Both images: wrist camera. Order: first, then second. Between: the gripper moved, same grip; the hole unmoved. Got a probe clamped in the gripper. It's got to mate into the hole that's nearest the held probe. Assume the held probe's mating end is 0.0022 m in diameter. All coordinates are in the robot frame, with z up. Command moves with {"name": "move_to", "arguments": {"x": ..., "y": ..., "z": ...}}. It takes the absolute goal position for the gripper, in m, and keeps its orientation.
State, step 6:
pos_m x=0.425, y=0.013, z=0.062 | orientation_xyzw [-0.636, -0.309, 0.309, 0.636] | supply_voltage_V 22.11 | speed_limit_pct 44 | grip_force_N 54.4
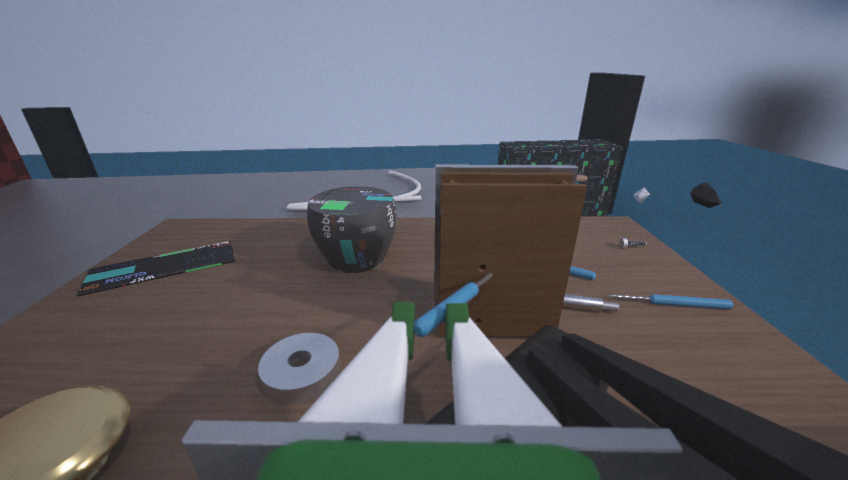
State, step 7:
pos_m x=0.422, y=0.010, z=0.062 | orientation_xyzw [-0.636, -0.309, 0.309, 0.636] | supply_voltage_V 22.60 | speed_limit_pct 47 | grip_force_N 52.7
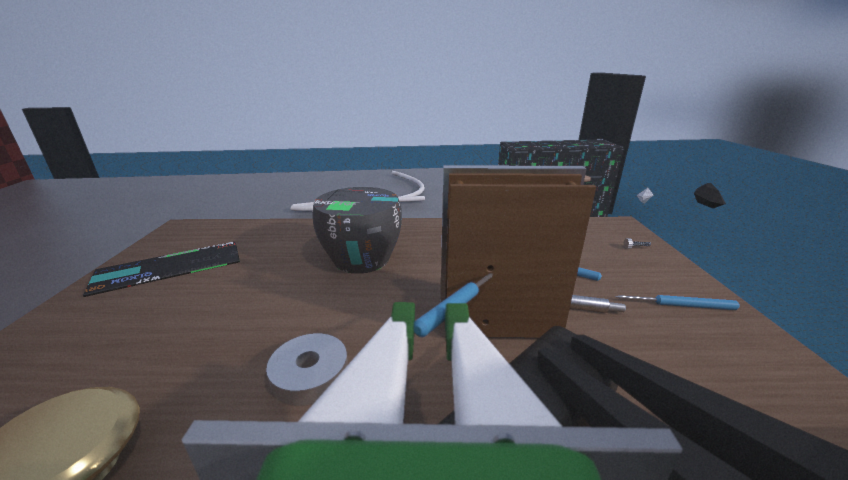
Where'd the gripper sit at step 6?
x=0.425, y=0.013, z=0.062
